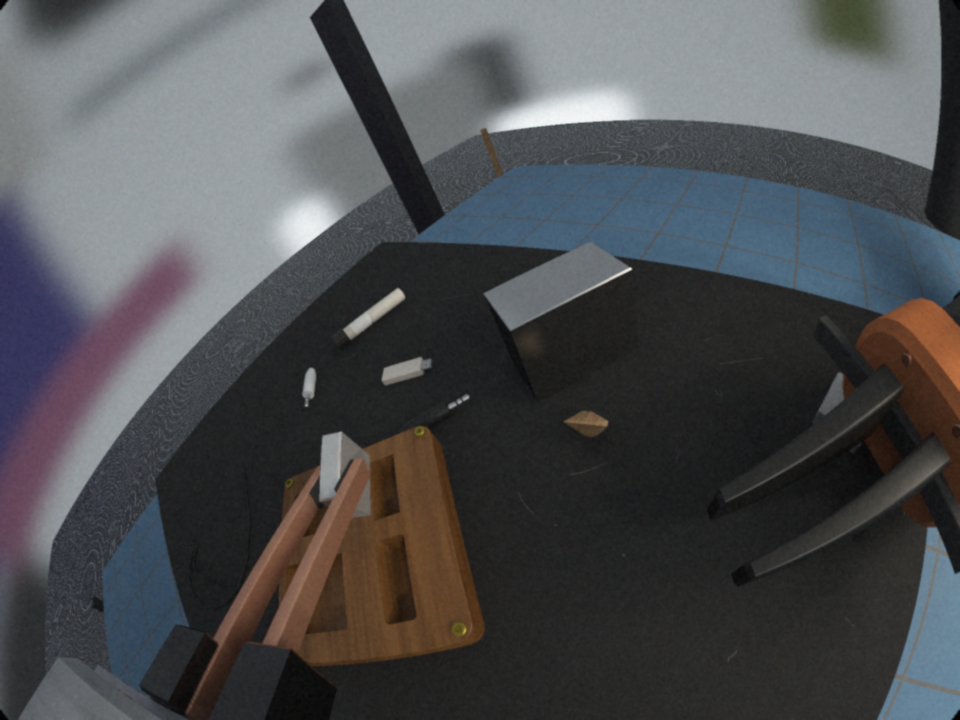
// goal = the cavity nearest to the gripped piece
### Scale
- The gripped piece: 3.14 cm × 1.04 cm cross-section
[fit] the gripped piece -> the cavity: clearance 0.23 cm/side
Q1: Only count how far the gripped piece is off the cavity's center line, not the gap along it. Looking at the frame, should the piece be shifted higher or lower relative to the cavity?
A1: Higher

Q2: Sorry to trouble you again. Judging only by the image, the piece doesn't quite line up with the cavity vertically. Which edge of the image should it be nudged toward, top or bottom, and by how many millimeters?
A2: Top, 7 mm

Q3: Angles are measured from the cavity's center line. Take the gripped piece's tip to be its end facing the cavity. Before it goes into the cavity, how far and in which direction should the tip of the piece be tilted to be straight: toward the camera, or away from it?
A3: 10.9° toward the camera

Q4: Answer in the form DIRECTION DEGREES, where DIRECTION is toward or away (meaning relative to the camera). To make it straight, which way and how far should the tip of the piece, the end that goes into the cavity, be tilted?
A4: toward 10.9

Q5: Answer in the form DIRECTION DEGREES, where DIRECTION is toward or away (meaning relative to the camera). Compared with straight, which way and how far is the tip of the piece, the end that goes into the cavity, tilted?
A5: away 10.9

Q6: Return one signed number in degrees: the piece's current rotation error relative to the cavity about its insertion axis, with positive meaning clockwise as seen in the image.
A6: 7.8

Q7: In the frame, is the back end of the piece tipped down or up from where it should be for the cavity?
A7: down

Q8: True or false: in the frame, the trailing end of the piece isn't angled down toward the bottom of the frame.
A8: False

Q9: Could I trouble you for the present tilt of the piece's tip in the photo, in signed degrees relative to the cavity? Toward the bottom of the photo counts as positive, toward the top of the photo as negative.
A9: -2.6°
